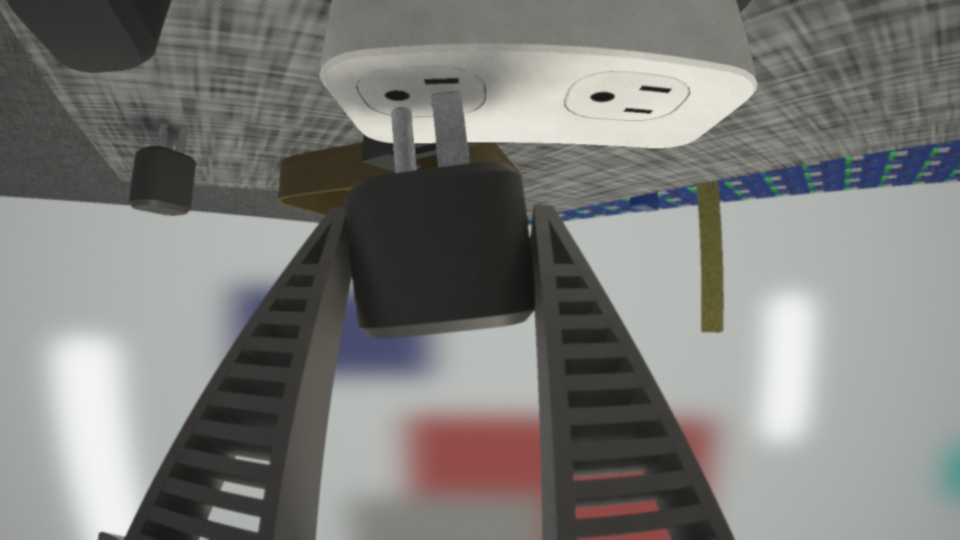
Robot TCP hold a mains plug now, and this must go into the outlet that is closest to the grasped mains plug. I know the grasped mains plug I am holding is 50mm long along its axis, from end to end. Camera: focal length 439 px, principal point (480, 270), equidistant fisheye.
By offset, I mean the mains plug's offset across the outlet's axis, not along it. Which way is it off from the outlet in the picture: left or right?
Right
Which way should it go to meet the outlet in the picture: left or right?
Left
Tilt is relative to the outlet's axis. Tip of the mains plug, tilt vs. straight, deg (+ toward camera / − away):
2°
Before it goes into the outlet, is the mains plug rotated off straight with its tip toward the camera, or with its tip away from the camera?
It's rotated with its tip toward the camera.
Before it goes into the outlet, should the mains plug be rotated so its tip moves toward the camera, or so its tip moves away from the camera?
It should be rotated so its tip moves away from the camera.
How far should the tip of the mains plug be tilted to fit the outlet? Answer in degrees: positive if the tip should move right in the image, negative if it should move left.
+7°
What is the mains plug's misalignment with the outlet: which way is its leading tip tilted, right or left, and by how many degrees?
Left, 7 degrees
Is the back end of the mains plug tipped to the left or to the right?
right
